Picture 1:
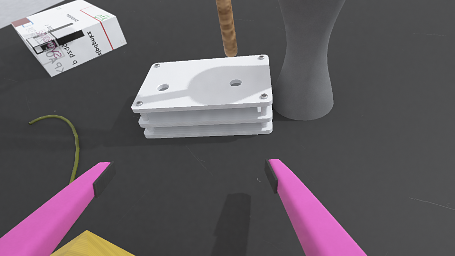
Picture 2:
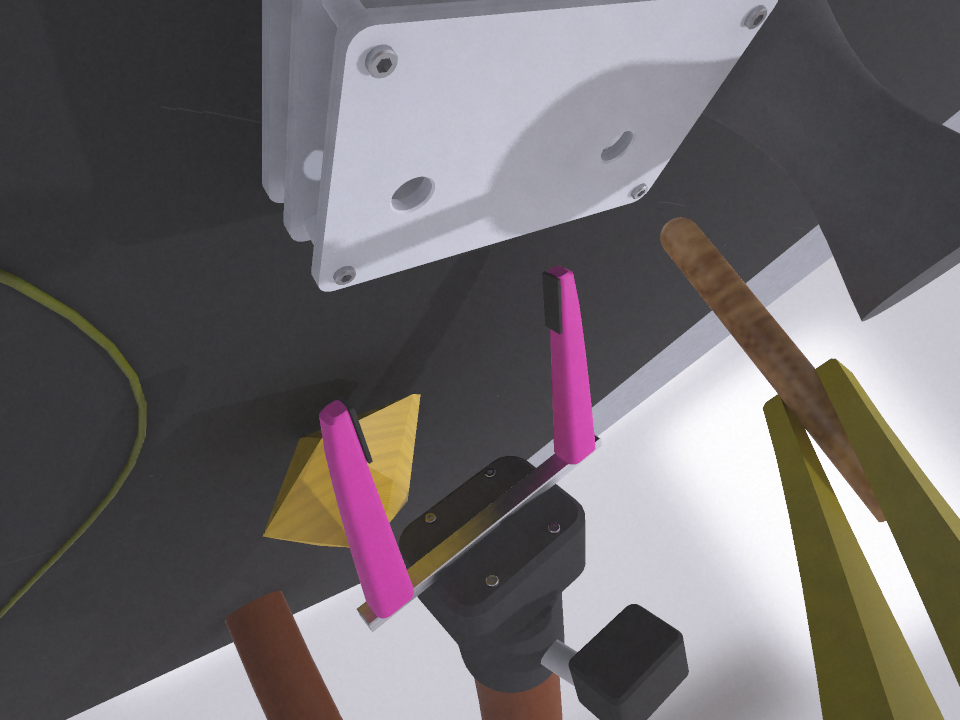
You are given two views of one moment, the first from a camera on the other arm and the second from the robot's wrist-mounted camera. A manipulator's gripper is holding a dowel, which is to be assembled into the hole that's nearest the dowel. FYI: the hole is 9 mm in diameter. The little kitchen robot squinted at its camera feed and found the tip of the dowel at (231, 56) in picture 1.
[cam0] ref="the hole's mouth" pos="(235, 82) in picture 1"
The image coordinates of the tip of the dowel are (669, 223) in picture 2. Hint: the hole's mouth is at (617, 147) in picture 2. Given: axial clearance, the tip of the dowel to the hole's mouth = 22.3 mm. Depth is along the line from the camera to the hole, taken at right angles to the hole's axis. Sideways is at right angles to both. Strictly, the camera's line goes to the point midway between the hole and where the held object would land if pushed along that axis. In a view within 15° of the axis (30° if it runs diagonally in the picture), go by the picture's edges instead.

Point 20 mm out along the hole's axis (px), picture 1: (232, 57)
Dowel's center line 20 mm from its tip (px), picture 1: (227, 27)
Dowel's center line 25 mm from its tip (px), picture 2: (737, 308)
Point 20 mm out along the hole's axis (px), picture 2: (668, 209)
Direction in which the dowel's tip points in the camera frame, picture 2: [-0.48, -0.80, 0.35]
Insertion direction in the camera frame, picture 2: [-0.50, -0.80, 0.32]
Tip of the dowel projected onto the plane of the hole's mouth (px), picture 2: (613, 154)
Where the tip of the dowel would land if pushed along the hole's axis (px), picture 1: (235, 84)
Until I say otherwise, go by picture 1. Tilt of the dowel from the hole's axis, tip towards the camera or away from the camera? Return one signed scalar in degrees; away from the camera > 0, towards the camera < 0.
-1
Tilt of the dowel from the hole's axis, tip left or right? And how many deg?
2 degrees right
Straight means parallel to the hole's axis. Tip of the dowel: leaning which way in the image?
Right
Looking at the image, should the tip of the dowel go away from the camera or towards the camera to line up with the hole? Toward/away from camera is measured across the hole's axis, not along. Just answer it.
Away
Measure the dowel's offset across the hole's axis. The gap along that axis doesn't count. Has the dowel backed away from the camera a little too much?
No
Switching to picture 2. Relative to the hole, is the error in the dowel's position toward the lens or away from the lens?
Away from the lens
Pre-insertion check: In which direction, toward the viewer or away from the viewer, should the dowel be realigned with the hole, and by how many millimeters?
Toward the viewer, 1.1 mm
